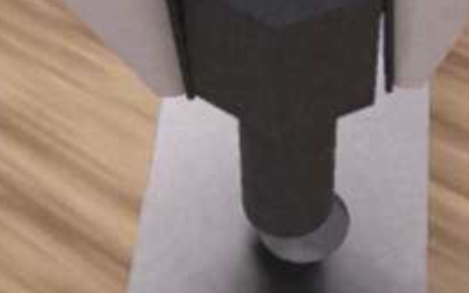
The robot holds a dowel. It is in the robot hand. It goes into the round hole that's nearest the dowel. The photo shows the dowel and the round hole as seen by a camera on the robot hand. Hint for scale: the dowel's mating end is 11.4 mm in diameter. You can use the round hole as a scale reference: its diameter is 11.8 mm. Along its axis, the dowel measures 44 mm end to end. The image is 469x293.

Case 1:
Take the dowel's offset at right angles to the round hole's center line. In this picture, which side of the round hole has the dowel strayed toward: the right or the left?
It has strayed toward the left.

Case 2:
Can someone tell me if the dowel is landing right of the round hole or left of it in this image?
It's landing left of it.

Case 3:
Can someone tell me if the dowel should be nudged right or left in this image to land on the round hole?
It should be nudged right.

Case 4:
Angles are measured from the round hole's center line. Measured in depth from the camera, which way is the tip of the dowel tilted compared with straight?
Toward the camera

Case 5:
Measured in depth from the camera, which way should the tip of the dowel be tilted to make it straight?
Away from the camera
